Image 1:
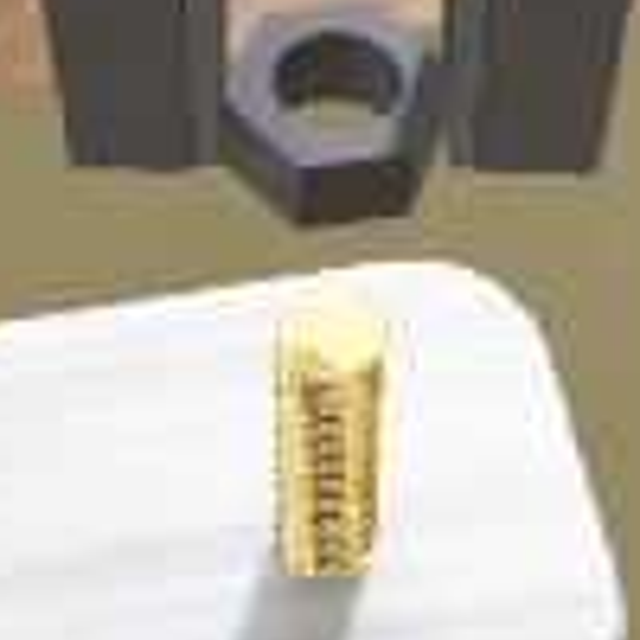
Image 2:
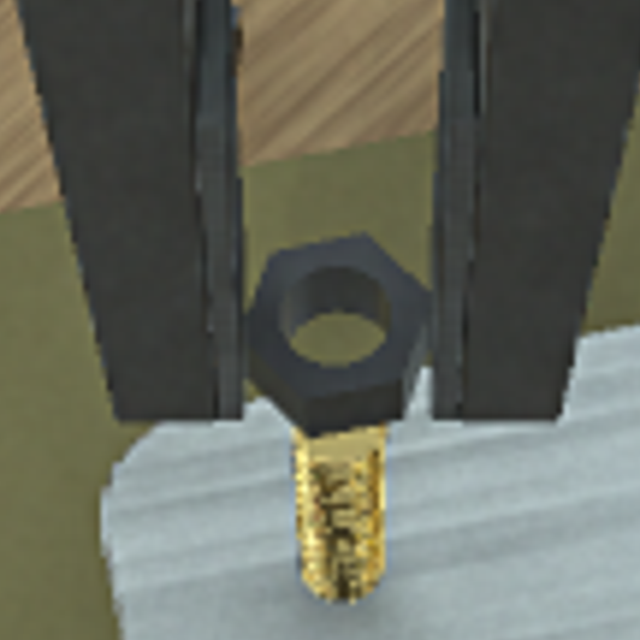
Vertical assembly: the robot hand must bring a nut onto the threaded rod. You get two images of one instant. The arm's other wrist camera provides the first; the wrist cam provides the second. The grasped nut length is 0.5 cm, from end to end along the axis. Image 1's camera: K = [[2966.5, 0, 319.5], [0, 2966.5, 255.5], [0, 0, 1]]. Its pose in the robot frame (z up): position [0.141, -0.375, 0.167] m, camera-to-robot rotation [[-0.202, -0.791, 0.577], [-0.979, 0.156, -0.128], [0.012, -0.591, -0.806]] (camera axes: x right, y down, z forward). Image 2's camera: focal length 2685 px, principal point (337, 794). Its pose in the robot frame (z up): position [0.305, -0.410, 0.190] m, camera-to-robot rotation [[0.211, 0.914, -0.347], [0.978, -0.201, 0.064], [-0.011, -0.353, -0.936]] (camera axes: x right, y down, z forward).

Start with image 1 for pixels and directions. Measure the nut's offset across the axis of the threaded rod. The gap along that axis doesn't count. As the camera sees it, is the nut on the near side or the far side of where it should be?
the far side
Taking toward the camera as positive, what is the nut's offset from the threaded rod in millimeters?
-2.4 mm
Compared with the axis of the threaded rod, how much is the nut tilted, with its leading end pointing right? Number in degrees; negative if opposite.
-1
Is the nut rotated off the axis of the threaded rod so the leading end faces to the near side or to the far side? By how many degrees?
1° to the near side
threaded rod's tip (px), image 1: (331, 328)
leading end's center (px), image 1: (333, 149)
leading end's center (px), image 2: (338, 360)
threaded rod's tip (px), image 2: (339, 422)
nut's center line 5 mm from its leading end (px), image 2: (335, 316)
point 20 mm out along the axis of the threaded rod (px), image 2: (335, 246)
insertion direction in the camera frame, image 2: [0.01, 0.35, 0.94]
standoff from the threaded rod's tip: 11.8 mm
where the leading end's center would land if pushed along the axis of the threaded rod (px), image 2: (340, 456)
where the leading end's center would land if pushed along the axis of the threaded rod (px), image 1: (329, 290)
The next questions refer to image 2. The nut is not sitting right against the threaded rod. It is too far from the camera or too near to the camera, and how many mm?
Too near to the camera, by 2.4 mm.
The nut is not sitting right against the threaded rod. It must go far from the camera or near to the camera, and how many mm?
Far from the camera, by 2.4 mm.
